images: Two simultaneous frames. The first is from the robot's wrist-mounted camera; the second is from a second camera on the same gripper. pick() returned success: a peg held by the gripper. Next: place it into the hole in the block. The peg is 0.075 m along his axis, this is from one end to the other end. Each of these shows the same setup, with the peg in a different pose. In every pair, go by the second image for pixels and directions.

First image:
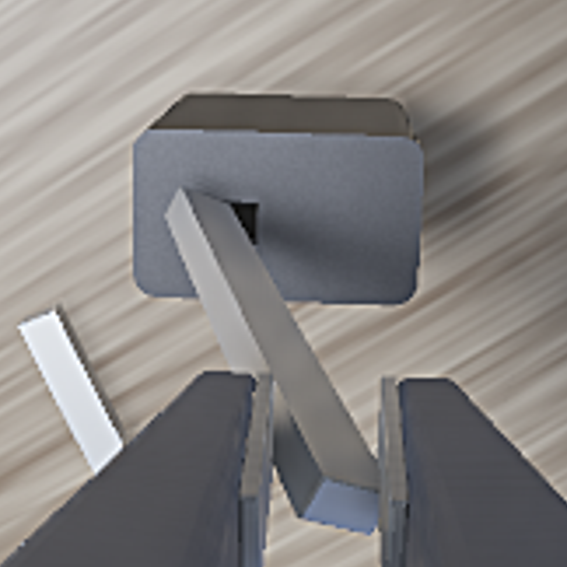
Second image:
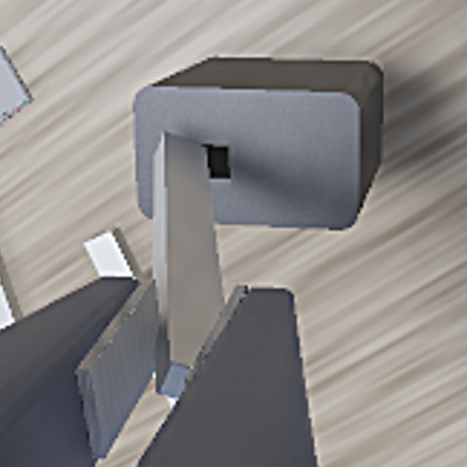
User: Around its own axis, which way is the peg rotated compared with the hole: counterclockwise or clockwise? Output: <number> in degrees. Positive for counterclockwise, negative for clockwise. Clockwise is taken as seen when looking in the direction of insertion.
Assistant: -25.6
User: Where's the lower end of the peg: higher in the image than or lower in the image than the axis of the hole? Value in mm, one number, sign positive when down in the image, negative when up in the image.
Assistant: -3
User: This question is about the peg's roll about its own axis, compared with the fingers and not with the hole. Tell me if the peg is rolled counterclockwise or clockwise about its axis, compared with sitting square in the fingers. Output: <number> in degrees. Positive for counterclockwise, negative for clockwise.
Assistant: -27.3
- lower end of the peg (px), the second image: x=180, y=150
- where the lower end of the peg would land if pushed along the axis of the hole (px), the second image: x=184, y=147

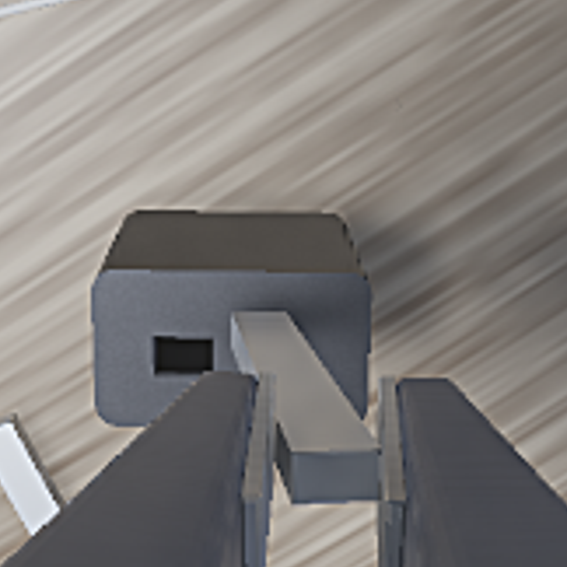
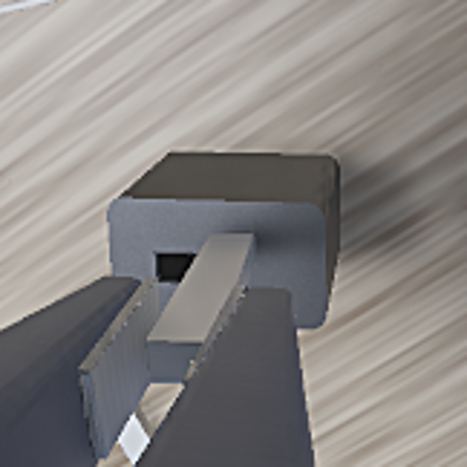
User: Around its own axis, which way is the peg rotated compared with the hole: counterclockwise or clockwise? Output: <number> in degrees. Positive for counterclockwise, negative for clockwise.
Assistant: 0.0
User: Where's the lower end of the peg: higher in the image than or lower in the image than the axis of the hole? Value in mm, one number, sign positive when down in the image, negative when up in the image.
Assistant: -6
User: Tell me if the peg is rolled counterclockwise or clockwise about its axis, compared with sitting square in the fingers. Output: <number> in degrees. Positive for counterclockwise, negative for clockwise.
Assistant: 1.1
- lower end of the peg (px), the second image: x=233, y=246
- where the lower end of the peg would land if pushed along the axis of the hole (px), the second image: x=235, y=242
